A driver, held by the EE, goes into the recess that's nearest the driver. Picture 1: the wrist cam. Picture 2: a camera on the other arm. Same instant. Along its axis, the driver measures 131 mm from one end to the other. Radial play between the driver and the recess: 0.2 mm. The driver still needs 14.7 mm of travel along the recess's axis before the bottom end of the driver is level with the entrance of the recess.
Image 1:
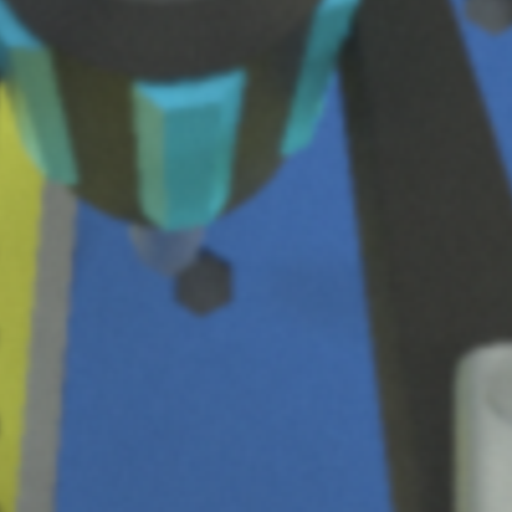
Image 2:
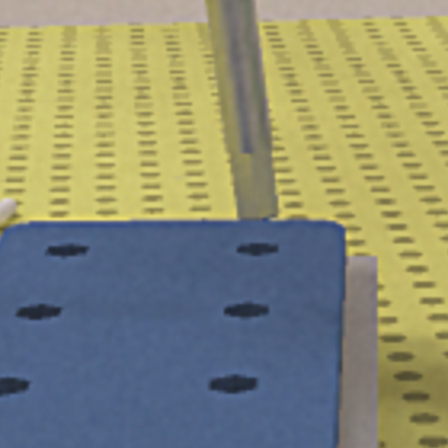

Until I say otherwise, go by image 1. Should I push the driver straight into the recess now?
No. Swing the driver's top 6° left and 3° up in the image, pivoting on its tip. Roll it 4° clockwise, as seen from its top. Shift the driver 0.22 cm right and 0.14 cm down in the image. Then guide it straight in.

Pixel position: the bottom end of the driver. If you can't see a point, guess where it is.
(167, 242)

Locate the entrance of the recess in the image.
(202, 282)

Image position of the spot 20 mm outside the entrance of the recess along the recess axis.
(184, 247)

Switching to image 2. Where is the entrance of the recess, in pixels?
(246, 310)

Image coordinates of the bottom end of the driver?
(258, 216)

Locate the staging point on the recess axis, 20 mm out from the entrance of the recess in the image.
(241, 178)

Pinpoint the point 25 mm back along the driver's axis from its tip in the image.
(235, 43)

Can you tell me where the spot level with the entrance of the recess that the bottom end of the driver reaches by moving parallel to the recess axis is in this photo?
(262, 313)

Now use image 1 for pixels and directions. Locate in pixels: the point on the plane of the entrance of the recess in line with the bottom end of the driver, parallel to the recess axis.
(180, 268)
